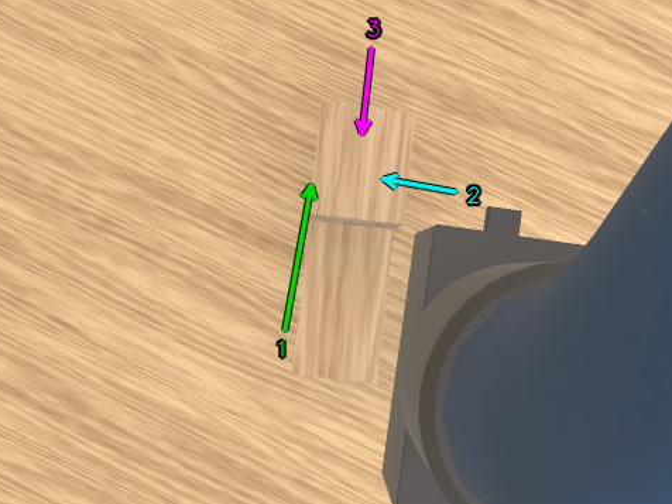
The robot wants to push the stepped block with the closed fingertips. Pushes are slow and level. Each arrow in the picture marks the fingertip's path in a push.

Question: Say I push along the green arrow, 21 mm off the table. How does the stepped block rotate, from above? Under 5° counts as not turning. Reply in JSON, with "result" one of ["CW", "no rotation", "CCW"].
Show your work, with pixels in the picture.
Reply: The push goes from (285, 329) to (311, 186).
In the picture, it goes mostly up.
The center of mass is at (355, 203).
The push's line passes left of the center of mass.
Pushing up, left of the center of mass, turns it clockwise.
Answer: {"result": "CW"}
